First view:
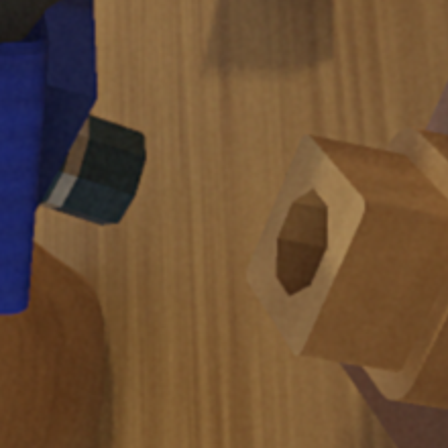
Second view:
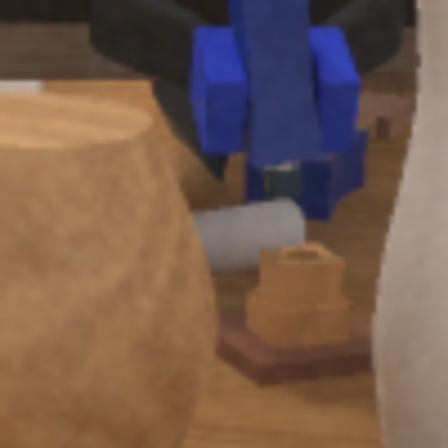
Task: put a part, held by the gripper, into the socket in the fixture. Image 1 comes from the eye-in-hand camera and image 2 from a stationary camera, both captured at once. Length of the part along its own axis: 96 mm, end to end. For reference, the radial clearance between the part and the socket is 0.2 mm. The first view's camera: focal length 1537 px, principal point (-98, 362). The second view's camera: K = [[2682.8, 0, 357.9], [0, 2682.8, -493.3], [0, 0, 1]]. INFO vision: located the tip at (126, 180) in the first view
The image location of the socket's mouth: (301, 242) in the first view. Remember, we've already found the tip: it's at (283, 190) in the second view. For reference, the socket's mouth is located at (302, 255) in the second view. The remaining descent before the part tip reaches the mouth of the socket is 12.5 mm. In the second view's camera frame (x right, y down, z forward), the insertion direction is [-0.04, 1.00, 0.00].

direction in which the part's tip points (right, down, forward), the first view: [0.94, 0.28, 0.19]
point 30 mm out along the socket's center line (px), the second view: (308, 96)
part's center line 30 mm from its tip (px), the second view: (270, 30)
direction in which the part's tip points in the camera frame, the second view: [0.08, 1.00, -0.03]
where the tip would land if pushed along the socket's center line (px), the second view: (280, 256)
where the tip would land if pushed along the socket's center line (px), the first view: (283, 211)

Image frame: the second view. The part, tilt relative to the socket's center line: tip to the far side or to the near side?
near side

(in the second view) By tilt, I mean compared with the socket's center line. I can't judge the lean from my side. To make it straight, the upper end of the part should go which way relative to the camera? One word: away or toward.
toward

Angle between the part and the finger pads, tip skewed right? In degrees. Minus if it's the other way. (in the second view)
+6.8

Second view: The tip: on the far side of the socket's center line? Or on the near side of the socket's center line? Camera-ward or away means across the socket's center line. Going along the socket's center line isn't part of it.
near side

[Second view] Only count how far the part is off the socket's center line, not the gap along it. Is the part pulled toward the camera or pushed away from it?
pulled

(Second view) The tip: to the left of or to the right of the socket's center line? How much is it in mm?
left, 4.0 mm

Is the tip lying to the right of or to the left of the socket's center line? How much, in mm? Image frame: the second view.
left, 4.0 mm

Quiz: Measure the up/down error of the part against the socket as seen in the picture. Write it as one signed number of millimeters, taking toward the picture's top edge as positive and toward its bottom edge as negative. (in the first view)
+2.0 mm

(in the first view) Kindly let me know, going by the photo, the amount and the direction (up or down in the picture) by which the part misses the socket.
Up, 2.0 mm

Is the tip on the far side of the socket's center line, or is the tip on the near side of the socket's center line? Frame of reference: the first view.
far side

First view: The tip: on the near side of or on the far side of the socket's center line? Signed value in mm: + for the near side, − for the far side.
-3.9

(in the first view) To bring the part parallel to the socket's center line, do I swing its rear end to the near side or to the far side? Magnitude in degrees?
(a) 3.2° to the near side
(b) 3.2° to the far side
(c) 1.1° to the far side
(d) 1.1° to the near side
a

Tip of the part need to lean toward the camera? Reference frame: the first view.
No
